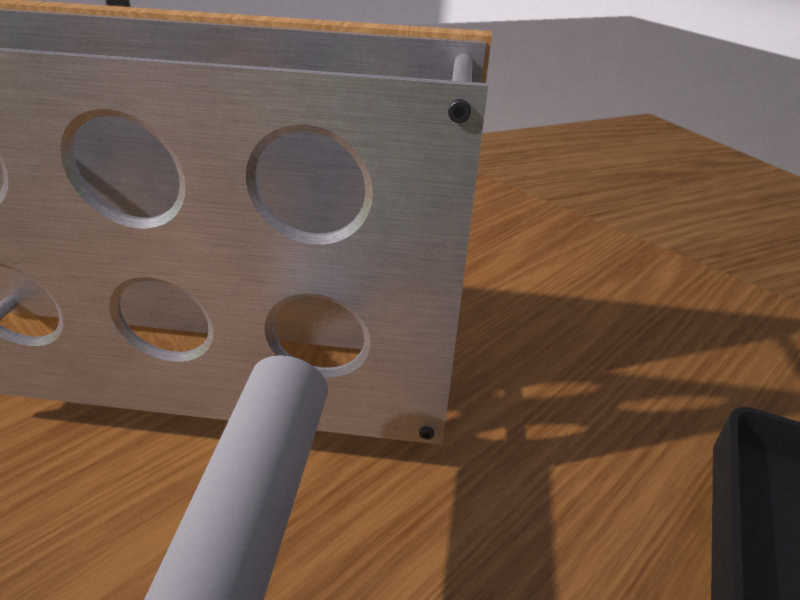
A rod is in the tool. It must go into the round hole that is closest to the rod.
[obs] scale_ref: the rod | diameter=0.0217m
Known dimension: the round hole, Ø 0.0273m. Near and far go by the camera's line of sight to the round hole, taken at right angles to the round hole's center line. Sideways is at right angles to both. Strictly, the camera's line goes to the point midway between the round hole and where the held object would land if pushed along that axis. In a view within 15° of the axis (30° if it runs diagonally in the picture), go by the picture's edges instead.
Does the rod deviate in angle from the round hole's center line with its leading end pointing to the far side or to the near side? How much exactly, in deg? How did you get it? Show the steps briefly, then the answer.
If it were straight, the rod would be seen about 47° from end-on
It's seen about 49° from end-on
Its rear end leans 49 - 47 = 2° to the far side, so its leading end points to the near side
Answer: near side, 2°
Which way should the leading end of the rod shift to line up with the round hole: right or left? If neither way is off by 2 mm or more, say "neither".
right
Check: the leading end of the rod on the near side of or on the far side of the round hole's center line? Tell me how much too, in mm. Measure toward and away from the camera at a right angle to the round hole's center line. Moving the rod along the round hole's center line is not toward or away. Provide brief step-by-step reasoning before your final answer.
Leading end at (289, 384), round hole at (317, 337)
Gap along the axis ≈ 14.4 mm
Pushed straight in, it lands at (302, 350)
Its miss has a component of 17.0 px to the far side
Scale that way ≈ 2.53 px/mm
Offset = 17.0 / 2.53 = 6.7 mm
Answer: far side, 6.7 mm
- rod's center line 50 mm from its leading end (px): (222, 557)
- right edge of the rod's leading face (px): (326, 397)
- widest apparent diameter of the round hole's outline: 94 px
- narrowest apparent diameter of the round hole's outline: 70 px
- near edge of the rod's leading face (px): (299, 358)
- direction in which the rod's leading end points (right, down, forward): [0.13, -0.61, 0.78]
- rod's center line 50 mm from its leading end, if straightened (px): (224, 553)
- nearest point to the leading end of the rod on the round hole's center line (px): (305, 371)
